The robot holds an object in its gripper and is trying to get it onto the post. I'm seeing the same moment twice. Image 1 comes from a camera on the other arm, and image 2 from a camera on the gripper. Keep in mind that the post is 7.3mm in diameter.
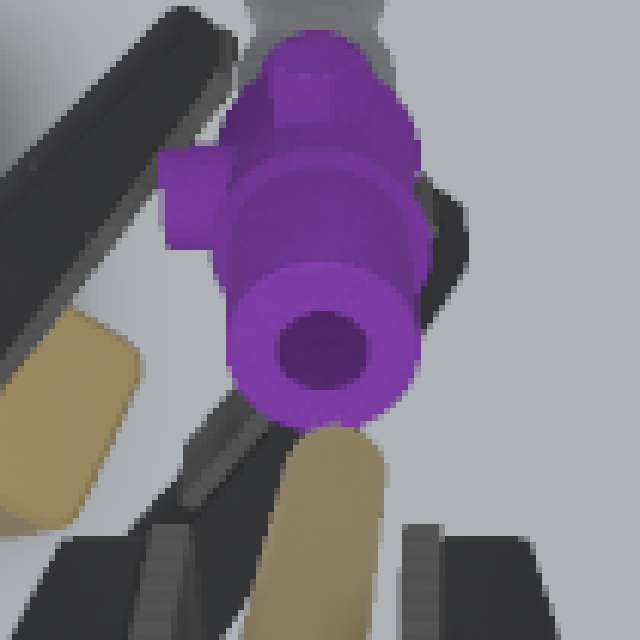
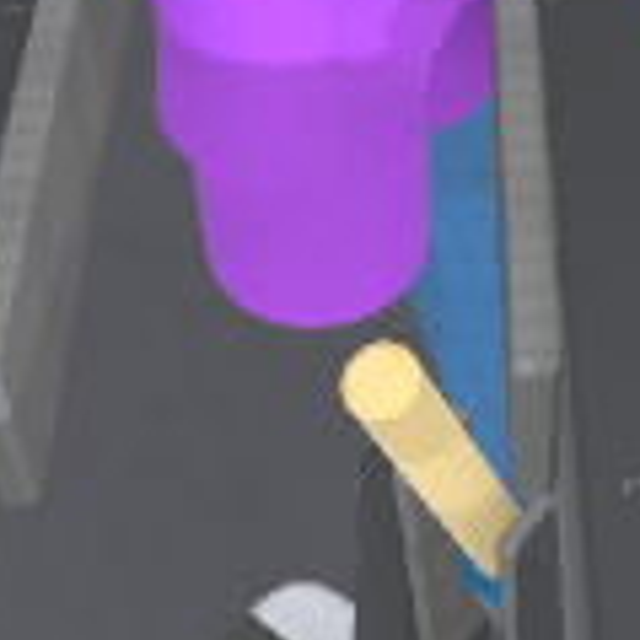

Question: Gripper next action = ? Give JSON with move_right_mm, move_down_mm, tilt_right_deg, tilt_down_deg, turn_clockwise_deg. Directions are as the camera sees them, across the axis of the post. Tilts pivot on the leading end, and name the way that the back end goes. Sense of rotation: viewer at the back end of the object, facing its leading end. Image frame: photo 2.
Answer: {"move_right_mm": -3.3, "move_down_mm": 0.0, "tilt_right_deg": -13, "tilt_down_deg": 12, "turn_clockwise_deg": 0}
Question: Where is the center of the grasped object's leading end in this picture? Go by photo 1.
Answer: [323, 351]
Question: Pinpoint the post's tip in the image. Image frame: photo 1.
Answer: [337, 468]
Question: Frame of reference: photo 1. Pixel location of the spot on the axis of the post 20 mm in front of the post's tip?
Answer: [350, 395]
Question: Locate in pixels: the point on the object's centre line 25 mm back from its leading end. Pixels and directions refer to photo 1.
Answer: [319, 211]
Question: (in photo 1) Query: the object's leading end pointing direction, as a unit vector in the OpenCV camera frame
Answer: [0.06, 0.66, -0.75]
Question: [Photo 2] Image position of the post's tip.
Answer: [376, 375]
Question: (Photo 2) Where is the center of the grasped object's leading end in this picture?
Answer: [318, 237]
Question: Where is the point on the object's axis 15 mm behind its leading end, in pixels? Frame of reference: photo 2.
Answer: [304, 100]
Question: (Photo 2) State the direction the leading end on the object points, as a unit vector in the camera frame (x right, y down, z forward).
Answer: [0.03, 0.74, 0.67]
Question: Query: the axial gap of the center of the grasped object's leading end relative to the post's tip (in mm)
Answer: 26.7
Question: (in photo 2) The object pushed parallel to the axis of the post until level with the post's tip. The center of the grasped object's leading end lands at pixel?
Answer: [412, 372]
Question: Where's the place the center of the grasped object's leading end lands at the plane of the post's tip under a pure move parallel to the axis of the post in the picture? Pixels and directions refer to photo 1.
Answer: [299, 442]
